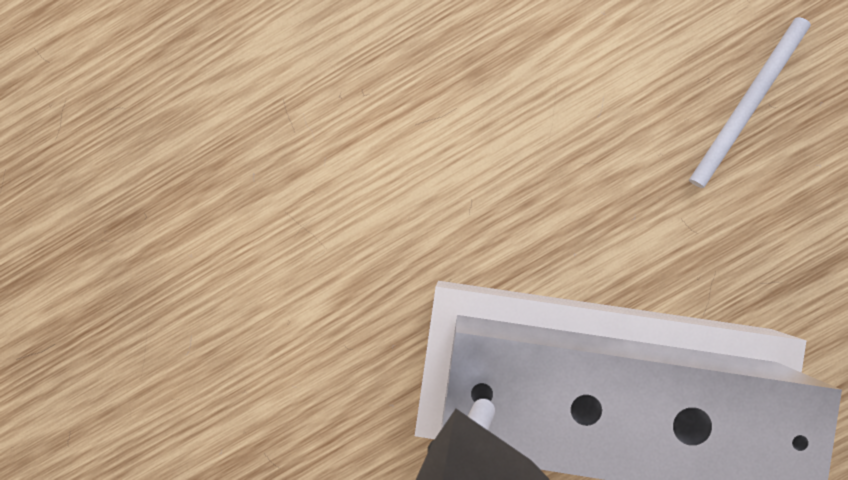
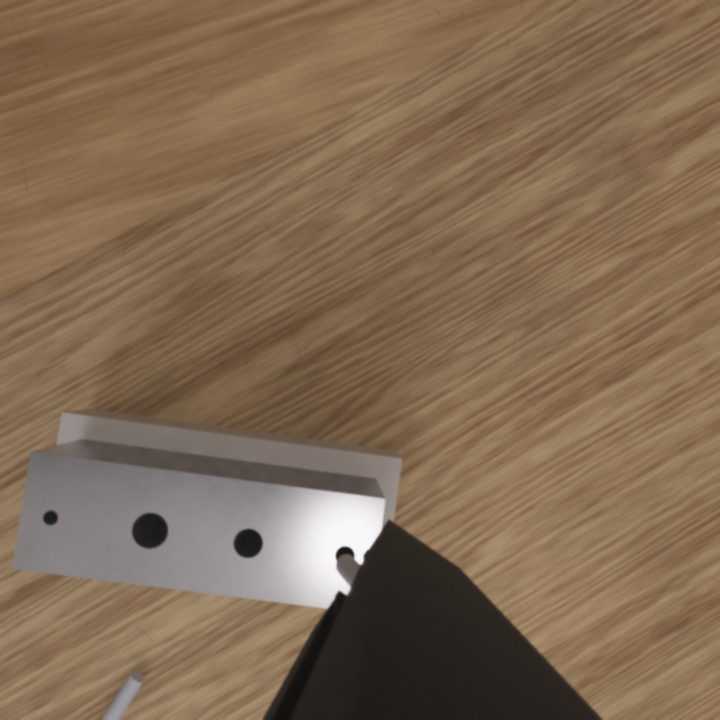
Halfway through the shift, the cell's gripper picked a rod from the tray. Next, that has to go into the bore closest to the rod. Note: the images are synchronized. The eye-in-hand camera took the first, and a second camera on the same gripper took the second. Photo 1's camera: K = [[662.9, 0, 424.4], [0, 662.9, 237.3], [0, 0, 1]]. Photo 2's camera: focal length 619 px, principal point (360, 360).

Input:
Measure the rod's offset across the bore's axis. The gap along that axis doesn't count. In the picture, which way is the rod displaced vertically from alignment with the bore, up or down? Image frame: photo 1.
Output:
Down
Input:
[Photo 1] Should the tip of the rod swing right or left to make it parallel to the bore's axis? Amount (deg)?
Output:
11 degrees left
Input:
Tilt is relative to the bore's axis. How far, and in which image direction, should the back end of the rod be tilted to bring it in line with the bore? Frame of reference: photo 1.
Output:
11° to the right
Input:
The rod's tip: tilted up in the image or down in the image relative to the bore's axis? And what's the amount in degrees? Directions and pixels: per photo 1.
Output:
4 degrees up
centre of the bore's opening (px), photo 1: (482, 394)
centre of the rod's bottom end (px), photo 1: (483, 410)
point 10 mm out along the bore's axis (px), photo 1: (483, 404)
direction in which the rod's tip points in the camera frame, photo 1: [0.24, -0.09, 0.97]
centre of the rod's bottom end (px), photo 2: (345, 565)
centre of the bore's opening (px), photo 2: (345, 555)
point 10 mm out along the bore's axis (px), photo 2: (345, 567)
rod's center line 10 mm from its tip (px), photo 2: (354, 574)
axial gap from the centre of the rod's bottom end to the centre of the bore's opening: 11.6 mm
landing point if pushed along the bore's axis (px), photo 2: (344, 552)
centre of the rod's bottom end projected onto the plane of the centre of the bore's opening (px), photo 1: (482, 397)
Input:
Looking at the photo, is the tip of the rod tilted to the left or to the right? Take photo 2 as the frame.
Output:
To the left.
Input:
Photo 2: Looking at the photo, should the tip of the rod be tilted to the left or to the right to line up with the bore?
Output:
To the right.
